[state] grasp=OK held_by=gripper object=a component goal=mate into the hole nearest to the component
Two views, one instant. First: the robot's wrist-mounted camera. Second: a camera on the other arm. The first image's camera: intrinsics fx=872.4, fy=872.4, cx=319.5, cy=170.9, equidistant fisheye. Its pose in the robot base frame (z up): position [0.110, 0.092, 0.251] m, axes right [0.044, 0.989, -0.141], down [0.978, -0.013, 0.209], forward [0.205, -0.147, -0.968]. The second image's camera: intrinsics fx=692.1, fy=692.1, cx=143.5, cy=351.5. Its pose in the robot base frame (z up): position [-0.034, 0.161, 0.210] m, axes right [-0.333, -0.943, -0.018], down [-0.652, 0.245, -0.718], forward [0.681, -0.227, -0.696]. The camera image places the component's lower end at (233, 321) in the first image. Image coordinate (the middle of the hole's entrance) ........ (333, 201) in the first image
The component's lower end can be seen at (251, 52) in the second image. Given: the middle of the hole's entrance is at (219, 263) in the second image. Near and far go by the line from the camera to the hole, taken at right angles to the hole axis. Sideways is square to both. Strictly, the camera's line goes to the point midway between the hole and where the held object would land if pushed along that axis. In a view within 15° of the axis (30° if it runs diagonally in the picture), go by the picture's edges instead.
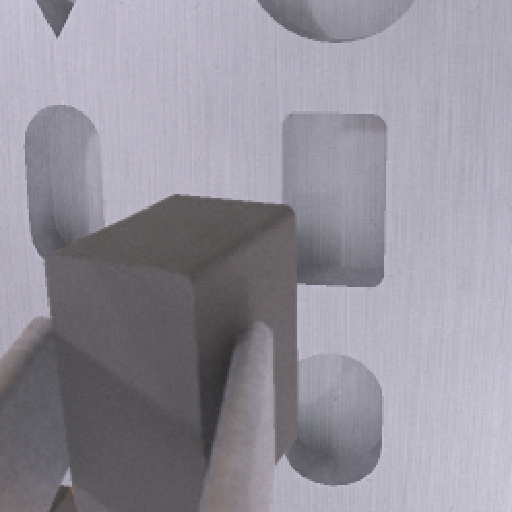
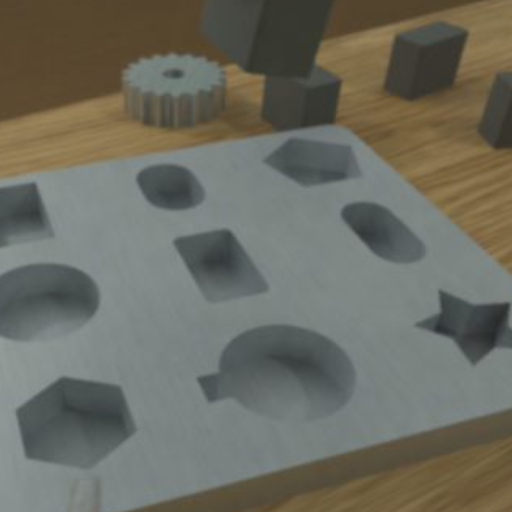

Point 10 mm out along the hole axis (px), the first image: (328, 212)
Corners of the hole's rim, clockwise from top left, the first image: (281, 111), (387, 114), (383, 288), (282, 283)
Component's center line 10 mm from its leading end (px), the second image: (260, 18)
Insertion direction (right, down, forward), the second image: [0.02, 0.72, 0.70]
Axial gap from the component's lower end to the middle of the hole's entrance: 79.3 mm
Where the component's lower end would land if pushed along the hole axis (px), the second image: (233, 261)
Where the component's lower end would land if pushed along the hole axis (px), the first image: (310, 199)
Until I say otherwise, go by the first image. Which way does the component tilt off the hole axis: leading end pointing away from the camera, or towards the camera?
Towards
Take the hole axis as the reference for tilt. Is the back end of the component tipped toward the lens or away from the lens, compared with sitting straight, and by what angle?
Away from the lens, 7°
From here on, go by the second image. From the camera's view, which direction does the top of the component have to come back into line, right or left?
Left
